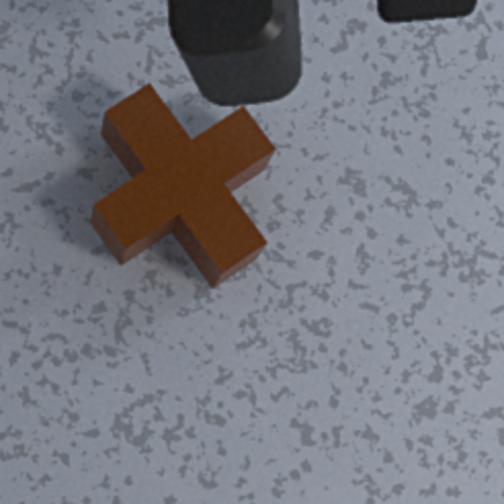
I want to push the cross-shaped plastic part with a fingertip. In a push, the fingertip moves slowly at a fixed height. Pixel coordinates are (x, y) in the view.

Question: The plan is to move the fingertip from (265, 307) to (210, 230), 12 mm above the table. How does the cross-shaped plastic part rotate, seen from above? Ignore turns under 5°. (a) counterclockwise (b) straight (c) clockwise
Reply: b
